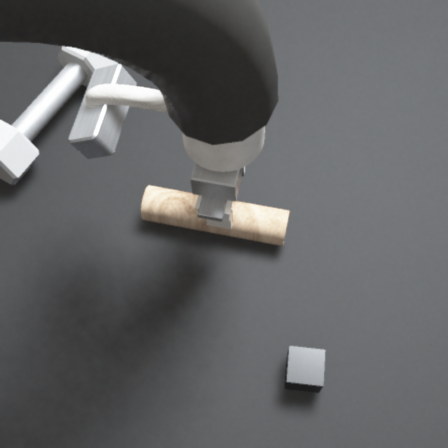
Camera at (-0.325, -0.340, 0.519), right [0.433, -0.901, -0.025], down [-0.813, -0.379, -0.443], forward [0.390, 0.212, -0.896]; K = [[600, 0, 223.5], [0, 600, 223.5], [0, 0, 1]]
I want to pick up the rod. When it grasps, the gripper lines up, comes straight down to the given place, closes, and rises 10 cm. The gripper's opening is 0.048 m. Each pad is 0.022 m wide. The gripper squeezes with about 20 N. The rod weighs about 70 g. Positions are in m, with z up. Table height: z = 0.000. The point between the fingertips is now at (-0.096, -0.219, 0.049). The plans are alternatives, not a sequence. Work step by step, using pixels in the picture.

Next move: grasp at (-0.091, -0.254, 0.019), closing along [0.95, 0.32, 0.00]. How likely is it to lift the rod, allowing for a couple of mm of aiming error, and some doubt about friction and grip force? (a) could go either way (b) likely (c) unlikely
Open fingertips: (260, 246) and (265, 200)
Their height above the table: 0.019 m
Way in: clear.
The fingers overlap it by 0.014 m from their tips.
Width at the pads: 0.034 m
Once gripped, the pads press on it about 5° from head-on.
Weight: about 70 g
Center of mass: (215, 215), 0.046 m horizontally from the middle of where it's gripped
The pads can hold that.
Answer: b

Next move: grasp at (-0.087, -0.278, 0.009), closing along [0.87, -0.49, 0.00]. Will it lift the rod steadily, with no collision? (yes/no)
Open fingertips: (267, 247) and (308, 220)
Their height above the table: 0.009 m
Way in: a finger hits the rod at (261, 230).
Answer: no

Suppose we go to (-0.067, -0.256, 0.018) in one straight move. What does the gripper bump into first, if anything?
Path of the gripper's tip: (226, 197) to (275, 203)
Height above the table: 0.049 m to 0.018 m
After 0.034 m, a finger hits the rod at (263, 226).
Answer: The rod

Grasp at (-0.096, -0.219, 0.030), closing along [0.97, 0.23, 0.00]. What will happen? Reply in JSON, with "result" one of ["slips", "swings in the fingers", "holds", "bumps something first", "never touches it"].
Open fingertips: (221, 230) and (232, 185)
Their height above the table: 0.030 m
Way in: clear.
The fingers overlap it by 0.003 m from their tips.
They meet a corner or a slope.
That's too steep for friction to hold.
Answer: {"result": "slips"}

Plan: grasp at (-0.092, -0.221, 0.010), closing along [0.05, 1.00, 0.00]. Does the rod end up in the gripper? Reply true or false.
Open fingertips: (208, 204) and (253, 225)
Their height above the table: 0.010 m
Way in: a finger hits the rod at (253, 214).
Answer: false

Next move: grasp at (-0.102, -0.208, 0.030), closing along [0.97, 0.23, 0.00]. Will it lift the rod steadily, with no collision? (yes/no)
Open fingertips: (206, 231) and (218, 186)
Their height above the table: 0.030 m
Way in: clear.
The fingers overlap it by 0.003 m from their tips.
They meet a corner or a slope.
That's too steep for friction to hold.
Answer: no
